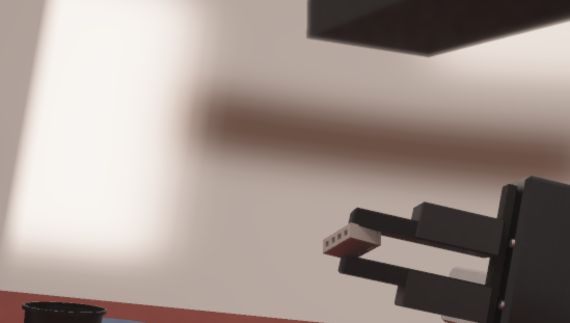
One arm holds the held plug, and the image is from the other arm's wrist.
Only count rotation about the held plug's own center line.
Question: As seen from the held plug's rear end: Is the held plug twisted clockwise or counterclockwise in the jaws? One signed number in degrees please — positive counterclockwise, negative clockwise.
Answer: -23
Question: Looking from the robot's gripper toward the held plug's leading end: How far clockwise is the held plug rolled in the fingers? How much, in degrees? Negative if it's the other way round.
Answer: 23
